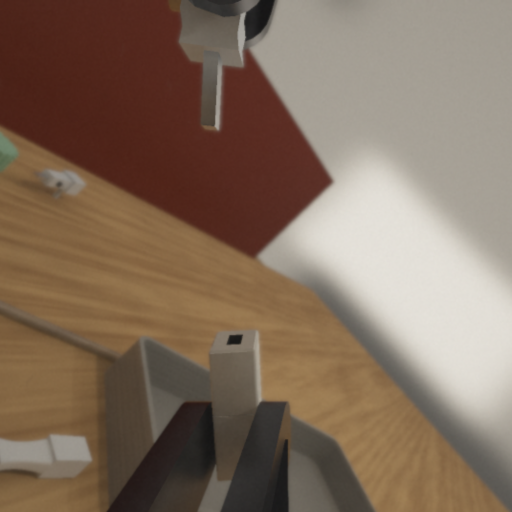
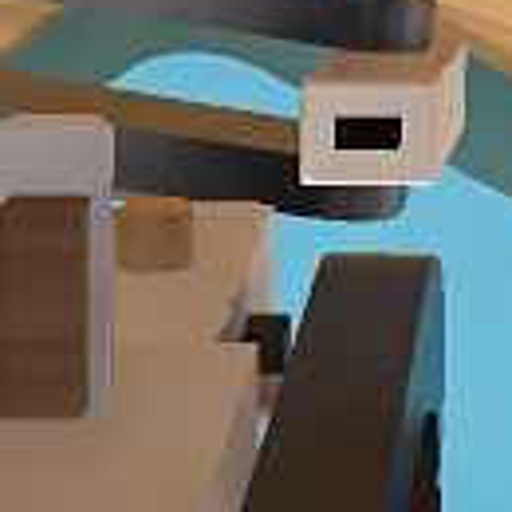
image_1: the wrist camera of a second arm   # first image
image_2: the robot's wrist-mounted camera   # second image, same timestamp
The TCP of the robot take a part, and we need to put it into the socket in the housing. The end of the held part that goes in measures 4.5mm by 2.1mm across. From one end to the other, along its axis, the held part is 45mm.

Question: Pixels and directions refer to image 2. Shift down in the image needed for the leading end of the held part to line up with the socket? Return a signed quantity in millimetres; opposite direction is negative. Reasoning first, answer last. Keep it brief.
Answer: Tip at [218, 219], socket at [367, 132]
Gap along the axis ≈ 35.5 mm
Pushed straight in, it lands at [325, 109]
Its miss has a component of 23.0 px up in the image
Scale that way ≈ 13.92 px/mm
Offset = 23.0 / 13.92 = 1.7 mm
Final answer: 1.7
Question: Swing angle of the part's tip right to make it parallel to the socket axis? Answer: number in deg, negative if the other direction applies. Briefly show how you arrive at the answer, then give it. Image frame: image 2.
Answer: Tip at [218, 219]
30 mm back along its center line: [93, 477]
If it were straight, that would be at [42, 398]
The difference has a component of 50.9 px right
At about 26.65 px/mm, that's 50.9 / 26.65 = 1.9 mm
Its rear end leans asin(1.9 / 30) = 4° that way, so its tip points left
Final answer: 4
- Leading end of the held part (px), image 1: [210, 128]
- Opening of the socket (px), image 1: [234, 339]
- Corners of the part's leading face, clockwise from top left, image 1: [200, 124], [215, 126], [219, 131], [205, 129]
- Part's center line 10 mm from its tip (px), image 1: [213, 60]
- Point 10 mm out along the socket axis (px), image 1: [231, 284]
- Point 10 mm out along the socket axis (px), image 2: [347, 159]
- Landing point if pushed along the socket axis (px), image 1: [223, 346]
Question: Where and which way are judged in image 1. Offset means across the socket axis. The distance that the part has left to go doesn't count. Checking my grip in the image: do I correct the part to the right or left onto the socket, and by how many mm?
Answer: Right, 2.0 mm
